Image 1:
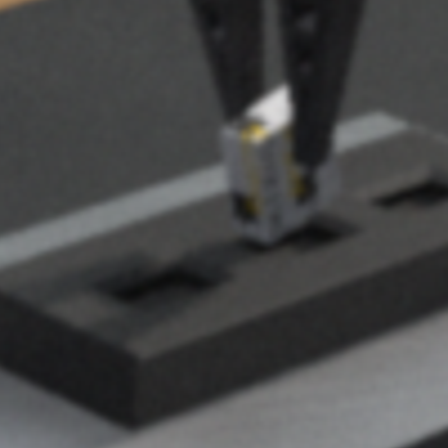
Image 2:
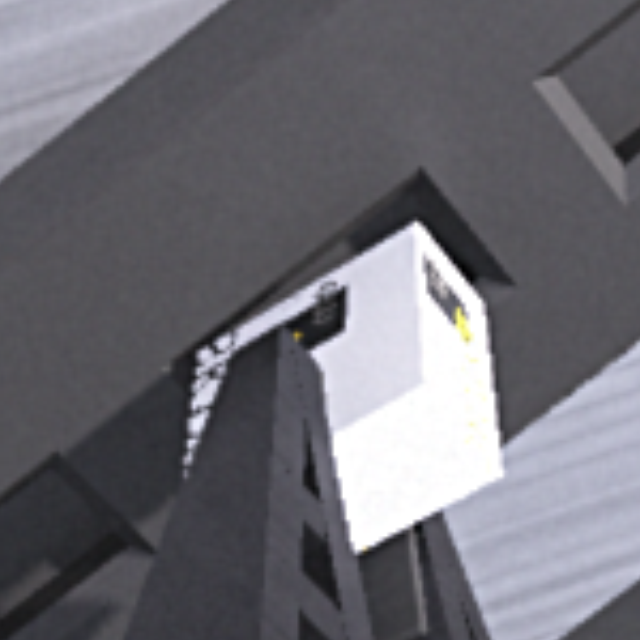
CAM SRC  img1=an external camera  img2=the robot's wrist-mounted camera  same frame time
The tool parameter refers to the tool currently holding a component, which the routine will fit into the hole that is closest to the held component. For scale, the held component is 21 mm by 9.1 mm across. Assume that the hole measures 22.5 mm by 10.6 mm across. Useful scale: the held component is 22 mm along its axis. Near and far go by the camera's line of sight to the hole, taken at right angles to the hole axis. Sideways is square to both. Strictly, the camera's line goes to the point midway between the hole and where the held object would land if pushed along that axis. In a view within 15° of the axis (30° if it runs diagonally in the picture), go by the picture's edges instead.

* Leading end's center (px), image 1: (288, 213)
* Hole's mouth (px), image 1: (295, 234)
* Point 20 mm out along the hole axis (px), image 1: (305, 135)
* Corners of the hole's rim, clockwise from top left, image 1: (235, 238), (311, 211), (354, 229), (278, 257)
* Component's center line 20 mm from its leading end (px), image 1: (276, 122)
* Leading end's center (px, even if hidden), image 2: (338, 325)
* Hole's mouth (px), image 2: (342, 327)
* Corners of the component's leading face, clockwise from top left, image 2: (207, 349), (414, 226), (473, 300), (267, 418)
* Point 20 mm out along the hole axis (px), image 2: (408, 453)
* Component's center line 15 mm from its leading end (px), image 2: (337, 439)
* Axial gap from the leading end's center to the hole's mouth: 3 mm
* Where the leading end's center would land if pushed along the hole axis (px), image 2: (329, 306)
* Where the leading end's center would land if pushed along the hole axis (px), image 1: (286, 229)

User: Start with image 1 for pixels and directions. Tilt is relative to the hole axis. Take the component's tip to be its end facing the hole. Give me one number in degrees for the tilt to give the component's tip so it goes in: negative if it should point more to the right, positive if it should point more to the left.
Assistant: +12°

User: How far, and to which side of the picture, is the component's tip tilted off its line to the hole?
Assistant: 12° to the right

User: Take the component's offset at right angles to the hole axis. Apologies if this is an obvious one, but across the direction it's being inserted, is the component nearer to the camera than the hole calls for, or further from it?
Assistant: further

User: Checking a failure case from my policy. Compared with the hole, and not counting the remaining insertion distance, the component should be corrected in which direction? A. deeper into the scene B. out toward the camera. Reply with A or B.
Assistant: B

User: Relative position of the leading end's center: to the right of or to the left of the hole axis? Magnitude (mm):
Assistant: Left, 2 mm

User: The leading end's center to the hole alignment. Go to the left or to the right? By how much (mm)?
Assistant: Right, 2 mm

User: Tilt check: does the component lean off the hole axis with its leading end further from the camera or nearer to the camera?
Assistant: Further

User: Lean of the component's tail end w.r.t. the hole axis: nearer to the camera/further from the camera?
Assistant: Nearer

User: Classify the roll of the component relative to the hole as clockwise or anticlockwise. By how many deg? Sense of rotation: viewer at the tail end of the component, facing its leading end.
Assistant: 0 deg

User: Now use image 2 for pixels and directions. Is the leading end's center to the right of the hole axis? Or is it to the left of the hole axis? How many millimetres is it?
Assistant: 0 mm
